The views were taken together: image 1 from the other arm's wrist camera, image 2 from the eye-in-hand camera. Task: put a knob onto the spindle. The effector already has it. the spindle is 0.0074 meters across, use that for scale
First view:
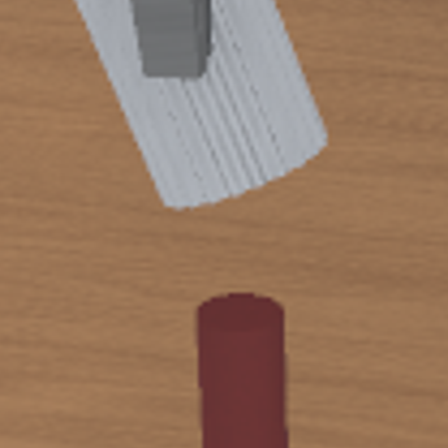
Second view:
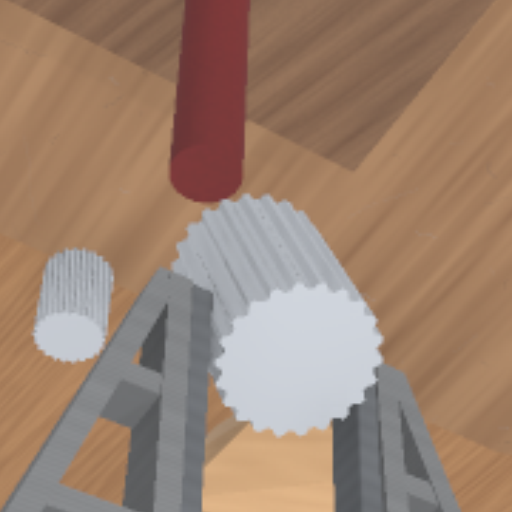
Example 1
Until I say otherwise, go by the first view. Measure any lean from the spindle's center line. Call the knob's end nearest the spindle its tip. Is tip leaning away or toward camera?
toward
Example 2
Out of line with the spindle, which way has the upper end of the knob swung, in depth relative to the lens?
Away from the lens
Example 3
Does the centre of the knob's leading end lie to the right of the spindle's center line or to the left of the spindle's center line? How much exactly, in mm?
right, 1.0 mm
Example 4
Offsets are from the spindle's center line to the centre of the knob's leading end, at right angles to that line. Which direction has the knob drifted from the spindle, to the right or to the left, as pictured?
It has drifted to the right.
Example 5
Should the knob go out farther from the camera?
No
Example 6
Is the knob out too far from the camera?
Yes
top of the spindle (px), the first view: (239, 312)
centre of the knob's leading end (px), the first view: (245, 170)
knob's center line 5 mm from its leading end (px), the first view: (222, 114)
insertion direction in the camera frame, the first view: [-0.02, 0.85, 0.52]
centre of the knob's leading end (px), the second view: (248, 265)
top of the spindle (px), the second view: (205, 174)
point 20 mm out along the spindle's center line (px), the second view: (196, 313)
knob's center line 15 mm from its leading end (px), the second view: (286, 336)
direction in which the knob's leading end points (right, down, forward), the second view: [-0.28, -0.42, 0.86]
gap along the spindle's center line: 10.6 mm
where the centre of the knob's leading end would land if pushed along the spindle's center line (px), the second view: (250, 194)
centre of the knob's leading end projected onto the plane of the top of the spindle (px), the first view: (250, 286)
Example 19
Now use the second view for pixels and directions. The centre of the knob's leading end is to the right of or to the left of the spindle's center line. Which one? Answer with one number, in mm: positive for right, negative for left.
4.5
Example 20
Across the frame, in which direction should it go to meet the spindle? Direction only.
left
